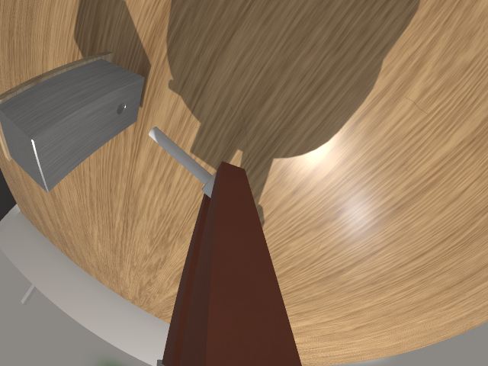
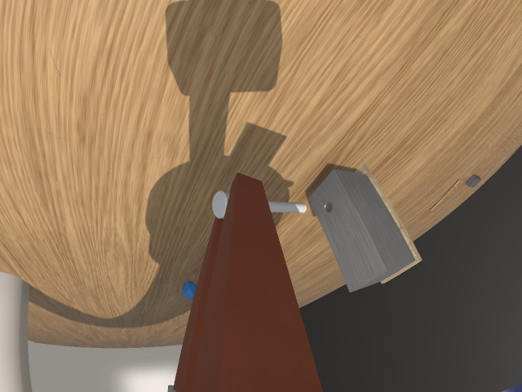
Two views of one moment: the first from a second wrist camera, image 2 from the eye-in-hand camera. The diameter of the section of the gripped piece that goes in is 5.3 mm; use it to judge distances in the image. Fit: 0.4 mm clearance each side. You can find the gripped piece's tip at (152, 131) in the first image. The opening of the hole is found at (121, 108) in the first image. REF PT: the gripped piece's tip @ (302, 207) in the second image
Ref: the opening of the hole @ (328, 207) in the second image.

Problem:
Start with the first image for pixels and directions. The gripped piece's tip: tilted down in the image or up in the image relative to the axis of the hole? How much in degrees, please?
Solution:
Up, 12 deg
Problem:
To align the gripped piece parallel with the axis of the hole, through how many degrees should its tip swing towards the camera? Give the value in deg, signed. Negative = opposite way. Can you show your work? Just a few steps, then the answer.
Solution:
If it were straight, the gripped piece would be seen about 67° from end-on
It's seen about 69° from end-on
Its tail end leans 69 - 67 = 2° farther from the camera, so its tip points closer to the camera
Answer: -2
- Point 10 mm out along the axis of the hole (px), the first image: (136, 116)
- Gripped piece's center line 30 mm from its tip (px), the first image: (200, 172)
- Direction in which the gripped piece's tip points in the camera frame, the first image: [-0.75, -0.65, -0.09]
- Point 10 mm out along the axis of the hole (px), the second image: (316, 206)
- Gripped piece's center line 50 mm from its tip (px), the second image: (223, 204)
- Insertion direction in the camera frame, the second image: [0.87, 0.05, 0.48]
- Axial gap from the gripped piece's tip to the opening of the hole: 22.0 mm
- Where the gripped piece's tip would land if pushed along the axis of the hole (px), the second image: (331, 208)
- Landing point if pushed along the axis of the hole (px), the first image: (118, 112)
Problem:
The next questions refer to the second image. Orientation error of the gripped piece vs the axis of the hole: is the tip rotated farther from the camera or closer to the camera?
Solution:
Farther
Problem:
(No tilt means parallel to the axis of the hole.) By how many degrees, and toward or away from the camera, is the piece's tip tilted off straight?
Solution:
12 degrees, away from the camera.
